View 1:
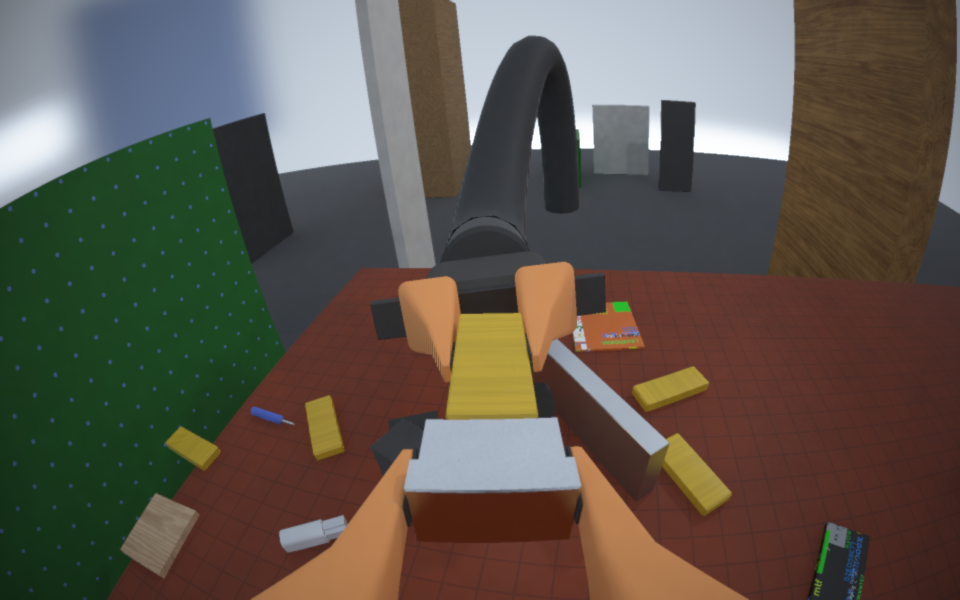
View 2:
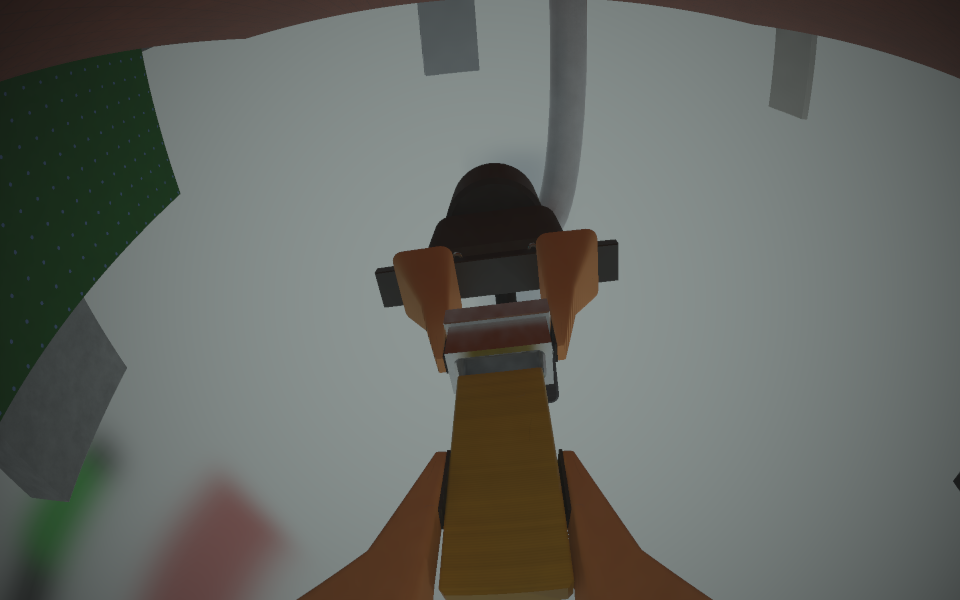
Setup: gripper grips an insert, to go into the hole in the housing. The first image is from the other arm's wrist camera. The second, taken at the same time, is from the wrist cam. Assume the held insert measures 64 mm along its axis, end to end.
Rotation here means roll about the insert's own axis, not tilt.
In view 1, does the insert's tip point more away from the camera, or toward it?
Toward

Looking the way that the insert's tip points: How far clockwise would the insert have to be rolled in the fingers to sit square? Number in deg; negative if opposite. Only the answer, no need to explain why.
6.0
